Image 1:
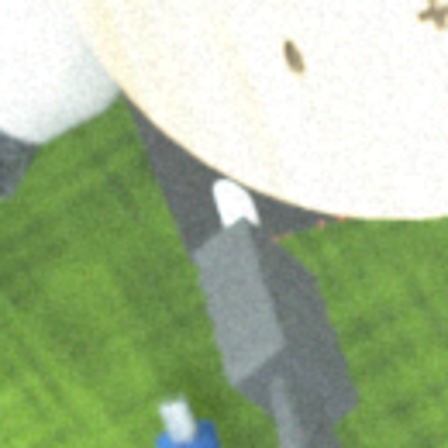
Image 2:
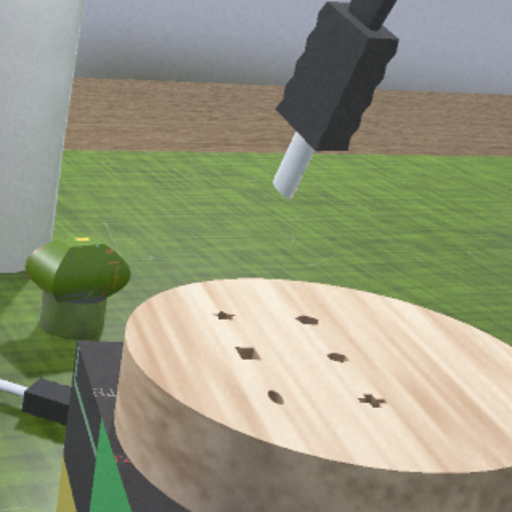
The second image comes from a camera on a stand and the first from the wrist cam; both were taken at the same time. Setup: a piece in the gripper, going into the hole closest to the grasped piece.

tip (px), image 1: [233, 197]
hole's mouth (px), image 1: [294, 59]
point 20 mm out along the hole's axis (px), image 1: [285, 106]
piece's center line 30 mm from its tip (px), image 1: [286, 365]
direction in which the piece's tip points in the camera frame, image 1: [-0.23, -0.72, 0.65]
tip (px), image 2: [282, 189]
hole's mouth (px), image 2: [275, 397]
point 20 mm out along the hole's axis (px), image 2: [291, 296]
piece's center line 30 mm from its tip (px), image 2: [350, 45]
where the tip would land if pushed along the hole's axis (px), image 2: [249, 401]
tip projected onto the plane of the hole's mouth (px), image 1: [258, 90]
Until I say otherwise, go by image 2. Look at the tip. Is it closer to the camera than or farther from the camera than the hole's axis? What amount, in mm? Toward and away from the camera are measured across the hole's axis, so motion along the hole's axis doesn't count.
closer, 4.1 mm
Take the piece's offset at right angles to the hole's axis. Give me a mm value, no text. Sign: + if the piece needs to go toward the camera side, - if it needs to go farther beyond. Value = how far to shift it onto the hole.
-4.1
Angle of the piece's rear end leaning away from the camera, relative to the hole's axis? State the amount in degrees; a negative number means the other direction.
-15
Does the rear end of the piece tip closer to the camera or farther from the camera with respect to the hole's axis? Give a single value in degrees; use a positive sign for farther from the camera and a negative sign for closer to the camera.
-15
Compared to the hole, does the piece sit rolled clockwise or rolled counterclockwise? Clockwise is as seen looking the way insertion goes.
counterclockwise
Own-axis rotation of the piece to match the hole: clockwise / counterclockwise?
clockwise
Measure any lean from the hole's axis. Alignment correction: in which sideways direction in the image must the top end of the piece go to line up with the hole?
Left
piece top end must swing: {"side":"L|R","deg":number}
{"side":"L","deg":14}
